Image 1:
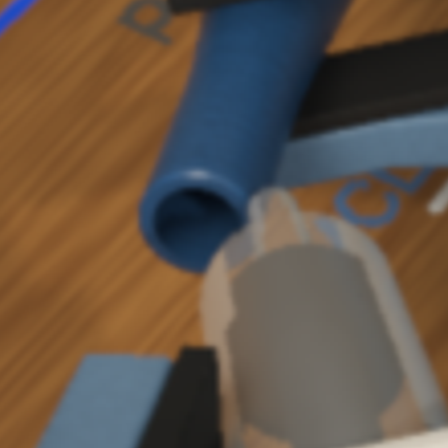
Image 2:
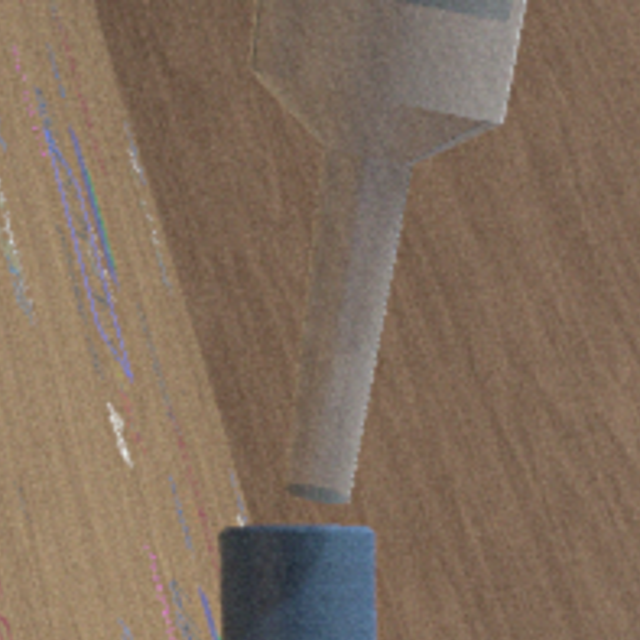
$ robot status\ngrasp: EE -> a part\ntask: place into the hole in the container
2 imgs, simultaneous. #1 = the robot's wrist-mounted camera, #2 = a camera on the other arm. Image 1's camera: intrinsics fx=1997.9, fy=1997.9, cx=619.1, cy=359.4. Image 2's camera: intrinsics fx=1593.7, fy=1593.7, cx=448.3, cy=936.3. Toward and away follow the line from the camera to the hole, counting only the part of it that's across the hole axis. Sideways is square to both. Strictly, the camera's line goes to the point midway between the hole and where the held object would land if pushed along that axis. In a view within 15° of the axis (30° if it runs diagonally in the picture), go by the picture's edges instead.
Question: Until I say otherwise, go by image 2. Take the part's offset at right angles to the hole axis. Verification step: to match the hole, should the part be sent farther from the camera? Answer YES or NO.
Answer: YES
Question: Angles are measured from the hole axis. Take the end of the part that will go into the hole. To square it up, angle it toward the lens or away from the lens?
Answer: Toward the lens
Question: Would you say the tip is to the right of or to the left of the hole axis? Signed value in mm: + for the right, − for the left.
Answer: +1.3
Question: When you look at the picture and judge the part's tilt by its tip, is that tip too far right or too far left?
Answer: The tip is too far left.
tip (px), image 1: [273, 211]
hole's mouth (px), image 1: [198, 226]
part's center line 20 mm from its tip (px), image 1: [296, 293]
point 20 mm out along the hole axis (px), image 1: [152, 361]
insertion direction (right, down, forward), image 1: [0.00, -0.58, 0.81]
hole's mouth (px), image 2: [296, 527]
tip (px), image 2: [316, 493]
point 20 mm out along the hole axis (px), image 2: [290, 207]
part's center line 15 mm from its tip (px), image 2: [355, 237]
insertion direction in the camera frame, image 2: [0.00, 0.98, 0.21]
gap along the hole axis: 1.8 mm
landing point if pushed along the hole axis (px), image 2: [317, 523]
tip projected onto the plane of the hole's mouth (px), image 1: [276, 200]
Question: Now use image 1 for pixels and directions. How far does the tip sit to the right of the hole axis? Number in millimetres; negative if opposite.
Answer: +5.6
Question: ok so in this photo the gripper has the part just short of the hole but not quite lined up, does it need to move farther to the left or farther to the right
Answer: farther to the left
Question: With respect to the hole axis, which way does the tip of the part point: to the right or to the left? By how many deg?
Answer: 8.9° left
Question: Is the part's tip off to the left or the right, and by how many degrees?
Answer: The left, 8.9°
